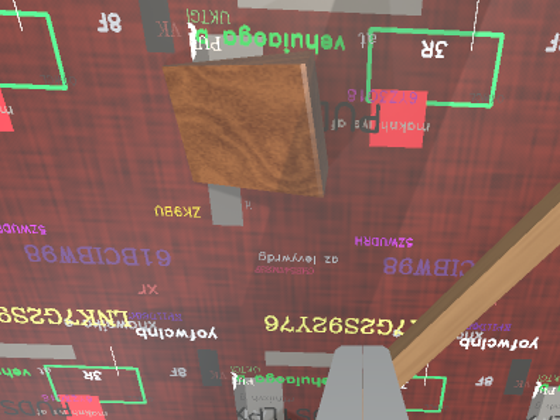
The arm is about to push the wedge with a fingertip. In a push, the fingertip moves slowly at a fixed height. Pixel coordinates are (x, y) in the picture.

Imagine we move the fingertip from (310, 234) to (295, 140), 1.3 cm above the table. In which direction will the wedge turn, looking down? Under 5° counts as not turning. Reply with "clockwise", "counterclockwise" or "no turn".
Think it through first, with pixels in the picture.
In the picture, it goes mostly up.
The center of mass is at (266, 124).
The push's line passes right of the center of mass.
Pushing up, right of the center of mass, turns it counterclockwise.
Answer: counterclockwise
